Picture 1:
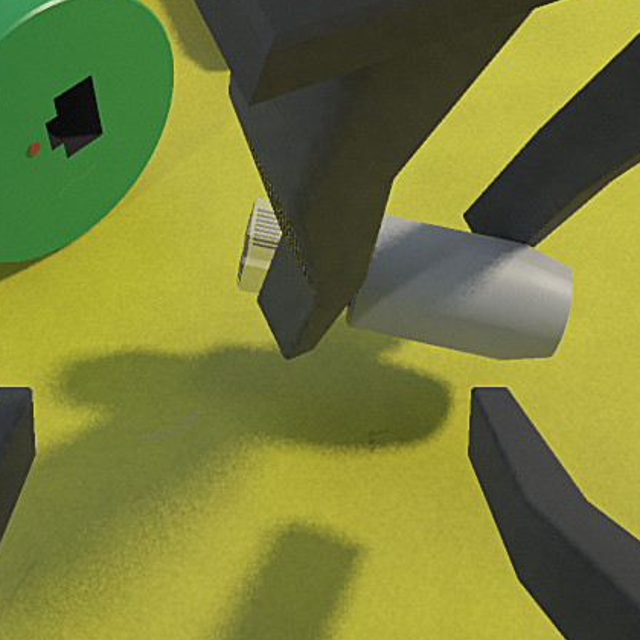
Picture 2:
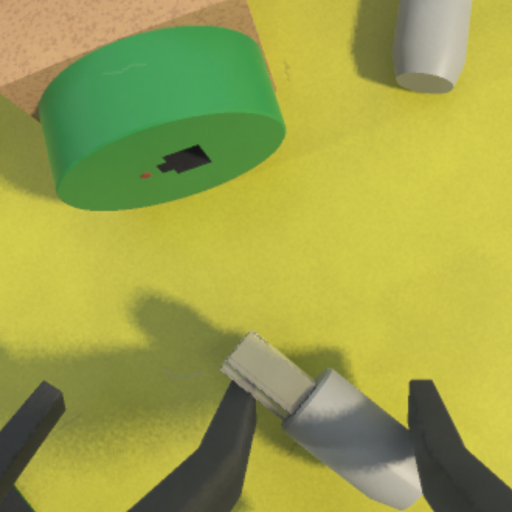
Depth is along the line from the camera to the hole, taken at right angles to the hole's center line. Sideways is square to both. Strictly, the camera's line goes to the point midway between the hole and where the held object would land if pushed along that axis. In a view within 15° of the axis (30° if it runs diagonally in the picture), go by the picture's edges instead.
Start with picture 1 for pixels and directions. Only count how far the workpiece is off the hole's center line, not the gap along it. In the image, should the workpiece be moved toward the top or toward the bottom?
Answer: Top
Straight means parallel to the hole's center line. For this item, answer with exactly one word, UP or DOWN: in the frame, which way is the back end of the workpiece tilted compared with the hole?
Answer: UP
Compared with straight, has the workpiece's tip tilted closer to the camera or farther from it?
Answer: Closer to the camera.
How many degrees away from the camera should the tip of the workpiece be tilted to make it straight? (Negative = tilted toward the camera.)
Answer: 24°
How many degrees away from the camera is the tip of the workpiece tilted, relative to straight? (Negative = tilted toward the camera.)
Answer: -24°
